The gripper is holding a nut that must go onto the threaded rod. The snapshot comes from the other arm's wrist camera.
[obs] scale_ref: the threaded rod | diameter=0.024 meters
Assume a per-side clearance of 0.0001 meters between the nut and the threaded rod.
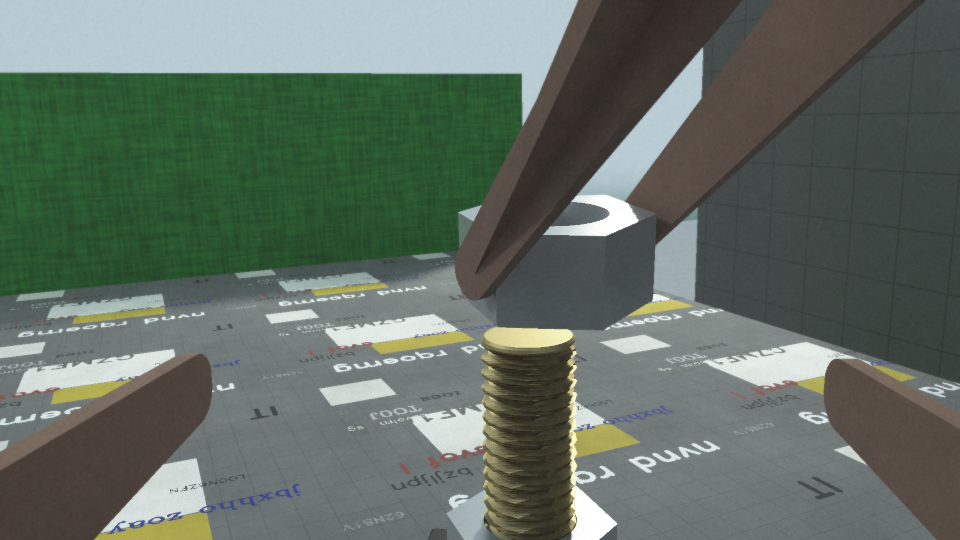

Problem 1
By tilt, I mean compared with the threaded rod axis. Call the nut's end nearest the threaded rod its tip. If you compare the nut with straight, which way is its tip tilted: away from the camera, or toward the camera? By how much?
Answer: Away from the camera, 6.0 degrees

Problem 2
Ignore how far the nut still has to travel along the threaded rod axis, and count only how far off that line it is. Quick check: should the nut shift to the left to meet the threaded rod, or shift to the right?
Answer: It should shift to the left.

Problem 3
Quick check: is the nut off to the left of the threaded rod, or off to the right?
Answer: It's off to the right.

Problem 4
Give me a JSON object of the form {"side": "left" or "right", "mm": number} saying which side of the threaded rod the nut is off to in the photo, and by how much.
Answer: {"side": "right", "mm": 6.5}

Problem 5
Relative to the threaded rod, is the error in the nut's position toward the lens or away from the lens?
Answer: Toward the lens

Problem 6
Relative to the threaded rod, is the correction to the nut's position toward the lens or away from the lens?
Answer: Away from the lens
